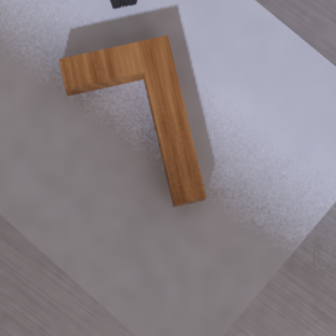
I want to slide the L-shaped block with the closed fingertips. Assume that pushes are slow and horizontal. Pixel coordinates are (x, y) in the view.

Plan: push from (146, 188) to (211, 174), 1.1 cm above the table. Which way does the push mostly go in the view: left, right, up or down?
right

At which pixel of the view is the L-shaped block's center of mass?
(147, 104)

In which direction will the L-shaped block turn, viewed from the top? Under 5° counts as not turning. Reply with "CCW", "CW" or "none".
CCW
